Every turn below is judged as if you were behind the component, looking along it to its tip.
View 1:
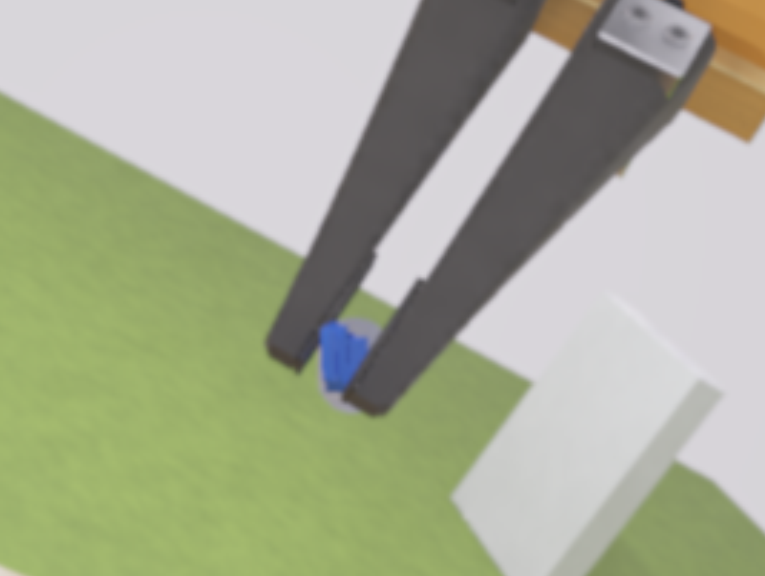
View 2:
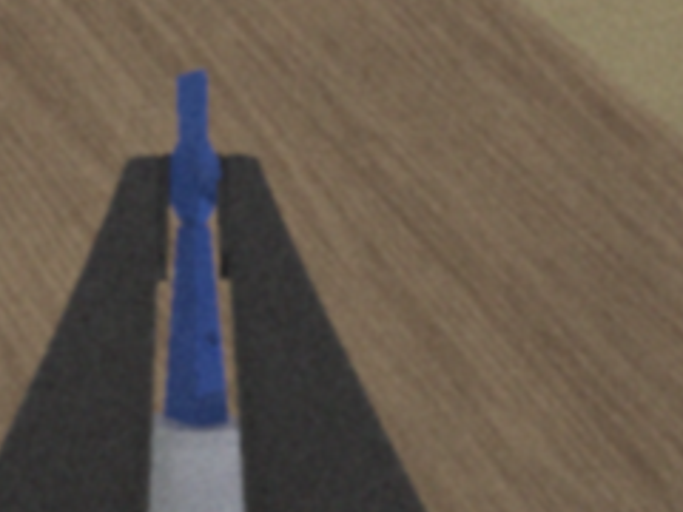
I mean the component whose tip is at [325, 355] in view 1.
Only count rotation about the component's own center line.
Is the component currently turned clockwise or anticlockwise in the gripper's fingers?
Clockwise
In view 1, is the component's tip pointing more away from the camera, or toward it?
Toward
